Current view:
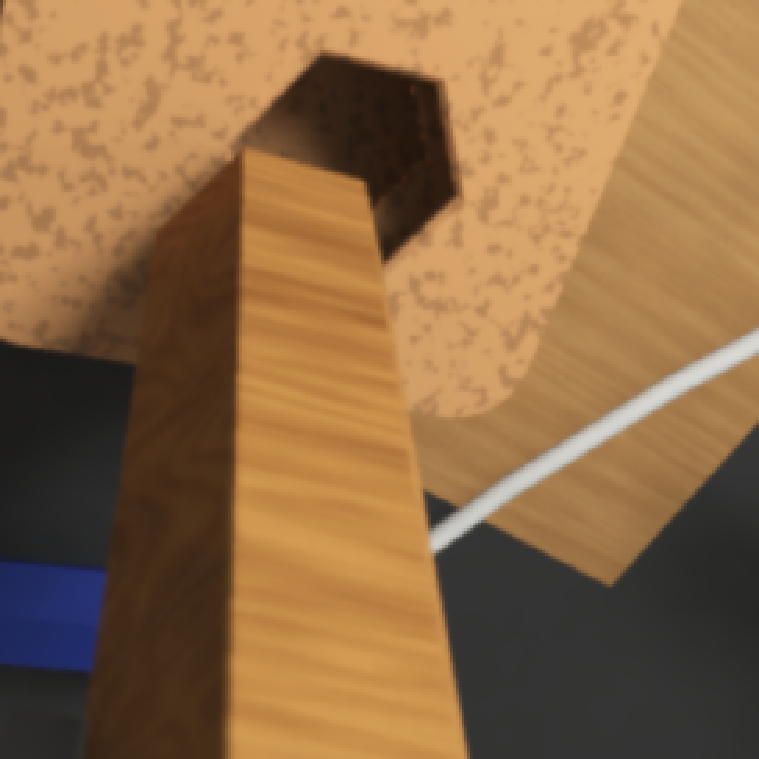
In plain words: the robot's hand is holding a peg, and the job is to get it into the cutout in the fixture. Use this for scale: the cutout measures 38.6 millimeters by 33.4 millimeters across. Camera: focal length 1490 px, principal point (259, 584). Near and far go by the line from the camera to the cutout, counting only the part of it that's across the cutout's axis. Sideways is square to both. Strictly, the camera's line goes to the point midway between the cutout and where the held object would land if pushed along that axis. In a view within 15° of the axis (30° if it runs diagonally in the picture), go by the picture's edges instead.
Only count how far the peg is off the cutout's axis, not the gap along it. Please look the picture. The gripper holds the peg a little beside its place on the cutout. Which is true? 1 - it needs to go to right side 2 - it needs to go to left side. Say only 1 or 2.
1
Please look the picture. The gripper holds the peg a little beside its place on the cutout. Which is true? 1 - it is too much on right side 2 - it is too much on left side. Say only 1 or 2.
2
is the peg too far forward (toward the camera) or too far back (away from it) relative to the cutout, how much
too far back, 4 mm
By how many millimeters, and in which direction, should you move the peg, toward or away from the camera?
4 mm toward the camera
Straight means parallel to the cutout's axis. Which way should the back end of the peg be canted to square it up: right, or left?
It should be canted right.
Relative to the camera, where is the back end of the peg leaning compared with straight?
Toward the camera
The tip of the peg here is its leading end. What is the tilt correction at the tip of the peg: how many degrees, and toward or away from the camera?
6° toward the camera
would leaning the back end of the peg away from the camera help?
yes
